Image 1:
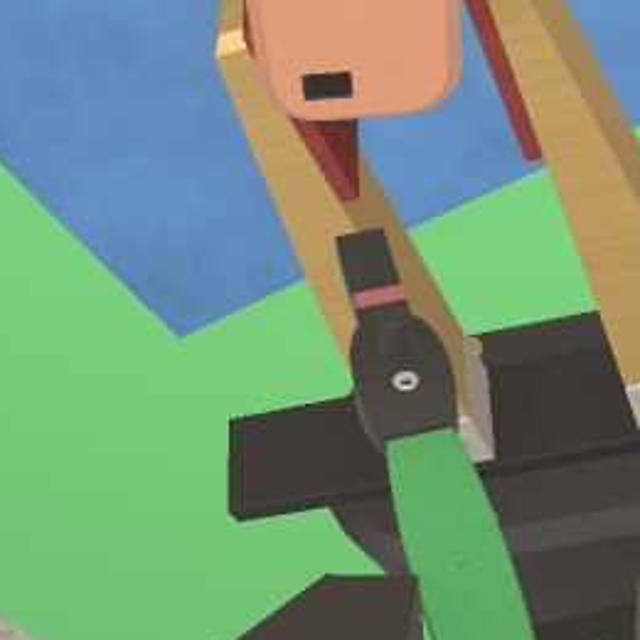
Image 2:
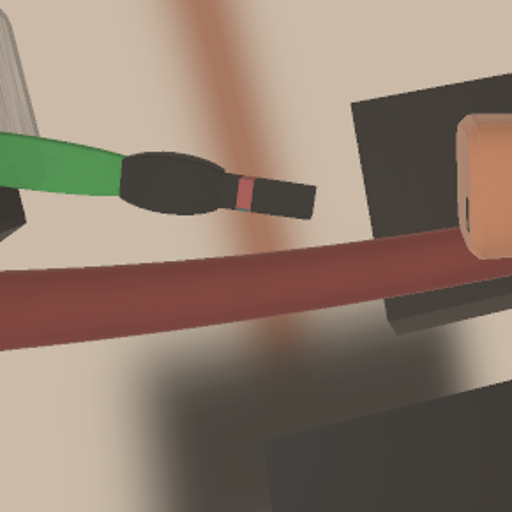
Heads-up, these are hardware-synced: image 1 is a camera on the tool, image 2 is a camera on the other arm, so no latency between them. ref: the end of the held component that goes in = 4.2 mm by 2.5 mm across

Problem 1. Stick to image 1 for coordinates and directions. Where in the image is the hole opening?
[327, 86]
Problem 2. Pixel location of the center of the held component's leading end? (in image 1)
[360, 242]
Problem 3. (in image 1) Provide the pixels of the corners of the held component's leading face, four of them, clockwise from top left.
[334, 236], [382, 226], [385, 248], [337, 258]
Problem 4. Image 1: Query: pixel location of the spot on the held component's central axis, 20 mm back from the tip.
[411, 410]
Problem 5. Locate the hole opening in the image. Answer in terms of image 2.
[467, 214]
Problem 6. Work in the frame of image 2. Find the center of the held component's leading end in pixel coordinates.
[313, 203]
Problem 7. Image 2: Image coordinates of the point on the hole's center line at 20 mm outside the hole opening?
[321, 221]
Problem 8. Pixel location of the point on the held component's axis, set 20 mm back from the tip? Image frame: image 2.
[151, 180]
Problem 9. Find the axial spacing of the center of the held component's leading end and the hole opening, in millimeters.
20.7
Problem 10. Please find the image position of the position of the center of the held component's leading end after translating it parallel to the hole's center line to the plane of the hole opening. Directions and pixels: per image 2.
[469, 196]
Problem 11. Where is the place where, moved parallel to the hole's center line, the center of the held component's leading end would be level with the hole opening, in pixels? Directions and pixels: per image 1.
[361, 100]
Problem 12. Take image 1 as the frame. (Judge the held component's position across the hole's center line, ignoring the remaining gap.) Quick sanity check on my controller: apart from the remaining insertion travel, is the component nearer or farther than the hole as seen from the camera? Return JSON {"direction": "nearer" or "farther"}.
{"direction": "farther"}
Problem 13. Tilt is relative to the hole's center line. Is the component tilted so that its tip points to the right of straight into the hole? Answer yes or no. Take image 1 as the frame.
no
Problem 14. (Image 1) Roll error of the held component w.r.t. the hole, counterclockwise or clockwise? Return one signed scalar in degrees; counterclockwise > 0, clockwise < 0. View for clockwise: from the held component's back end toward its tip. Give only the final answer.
0
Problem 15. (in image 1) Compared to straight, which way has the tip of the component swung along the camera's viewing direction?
Away from the camera
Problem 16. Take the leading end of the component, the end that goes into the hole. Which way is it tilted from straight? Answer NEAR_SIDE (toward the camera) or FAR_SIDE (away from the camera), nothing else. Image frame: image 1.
FAR_SIDE
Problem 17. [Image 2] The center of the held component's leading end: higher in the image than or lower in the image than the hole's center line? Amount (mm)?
2.5 mm higher
